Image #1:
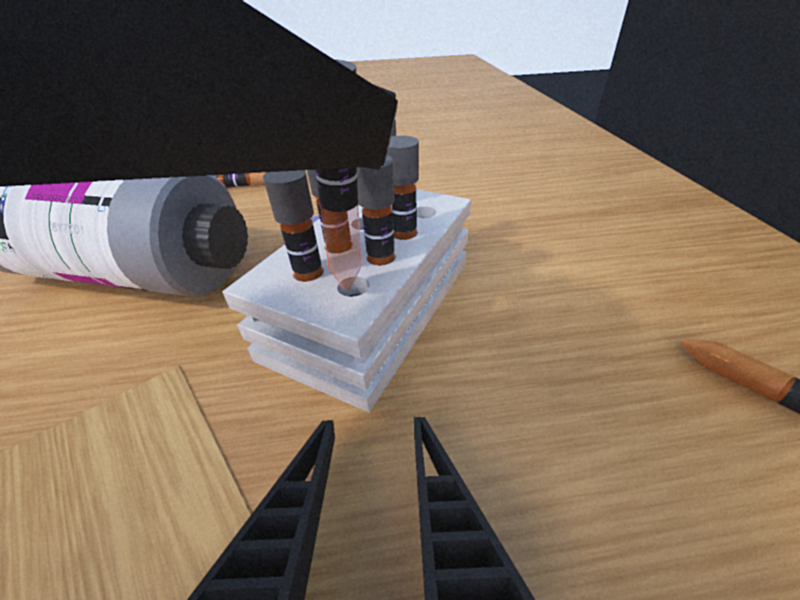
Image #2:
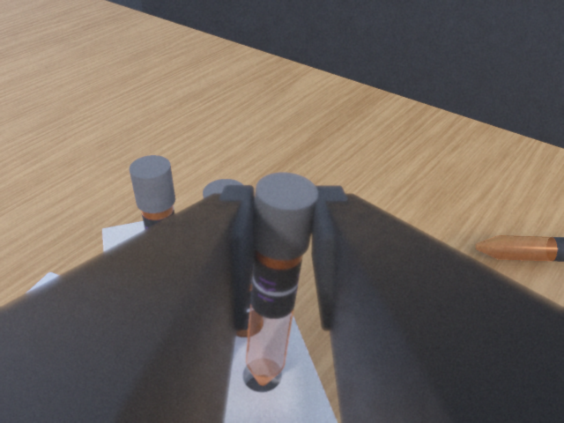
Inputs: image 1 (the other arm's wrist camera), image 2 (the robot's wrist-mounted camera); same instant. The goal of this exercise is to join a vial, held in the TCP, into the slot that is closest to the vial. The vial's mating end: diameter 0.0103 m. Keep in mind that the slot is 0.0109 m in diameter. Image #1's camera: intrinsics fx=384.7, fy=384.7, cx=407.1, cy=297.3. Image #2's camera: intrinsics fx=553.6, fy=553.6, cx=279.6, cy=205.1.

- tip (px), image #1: [346, 287]
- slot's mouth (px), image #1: [353, 286]
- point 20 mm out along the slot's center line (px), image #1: [345, 234]
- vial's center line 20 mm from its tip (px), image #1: [342, 237]
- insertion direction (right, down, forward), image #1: [0.03, 0.76, 0.65]
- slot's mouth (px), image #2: [262, 374]
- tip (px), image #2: [262, 381]
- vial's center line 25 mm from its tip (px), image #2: [270, 320]
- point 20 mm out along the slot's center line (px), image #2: [260, 328]
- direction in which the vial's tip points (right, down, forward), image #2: [-0.09, 0.78, 0.62]
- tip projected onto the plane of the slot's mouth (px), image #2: [262, 384]
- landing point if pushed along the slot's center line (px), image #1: [347, 290]
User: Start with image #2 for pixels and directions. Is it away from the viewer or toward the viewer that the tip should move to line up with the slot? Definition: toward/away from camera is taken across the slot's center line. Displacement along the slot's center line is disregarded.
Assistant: away
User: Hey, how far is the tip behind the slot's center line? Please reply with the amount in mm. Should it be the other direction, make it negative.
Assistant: -2.9
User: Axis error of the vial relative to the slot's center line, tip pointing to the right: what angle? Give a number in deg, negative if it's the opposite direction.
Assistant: -5
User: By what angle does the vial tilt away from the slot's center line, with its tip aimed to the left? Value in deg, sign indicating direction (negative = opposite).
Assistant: 5
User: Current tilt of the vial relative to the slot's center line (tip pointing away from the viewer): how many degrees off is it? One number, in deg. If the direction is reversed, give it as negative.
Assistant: 0
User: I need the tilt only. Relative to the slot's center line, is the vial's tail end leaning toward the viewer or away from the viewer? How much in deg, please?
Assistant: 0°
